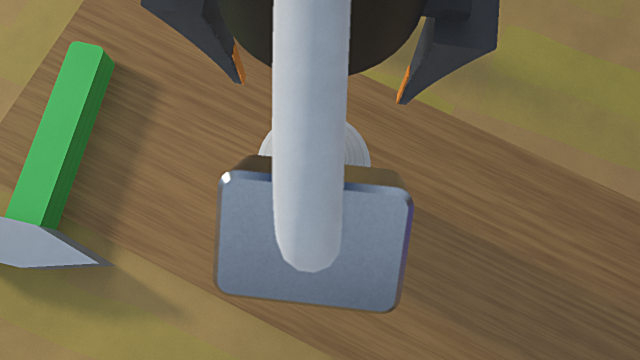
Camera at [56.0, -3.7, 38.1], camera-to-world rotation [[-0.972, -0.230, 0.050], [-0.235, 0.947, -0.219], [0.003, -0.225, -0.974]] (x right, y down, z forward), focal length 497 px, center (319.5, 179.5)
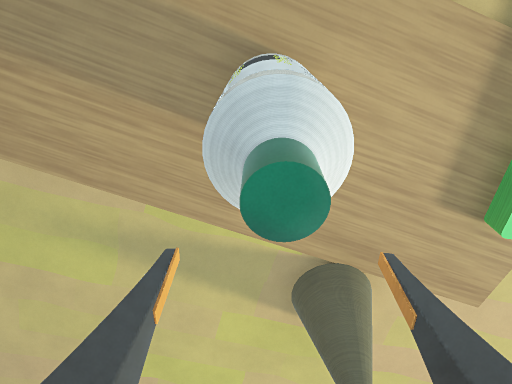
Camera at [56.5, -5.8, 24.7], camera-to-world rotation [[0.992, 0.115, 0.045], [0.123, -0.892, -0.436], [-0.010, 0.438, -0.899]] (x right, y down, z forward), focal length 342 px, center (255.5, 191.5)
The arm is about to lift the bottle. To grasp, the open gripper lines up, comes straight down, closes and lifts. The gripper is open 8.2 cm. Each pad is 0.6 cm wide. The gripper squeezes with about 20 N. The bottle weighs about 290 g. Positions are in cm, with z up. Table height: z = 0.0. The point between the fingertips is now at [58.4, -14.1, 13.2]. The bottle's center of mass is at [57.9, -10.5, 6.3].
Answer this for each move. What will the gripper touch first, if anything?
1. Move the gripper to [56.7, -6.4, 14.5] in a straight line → Nothing
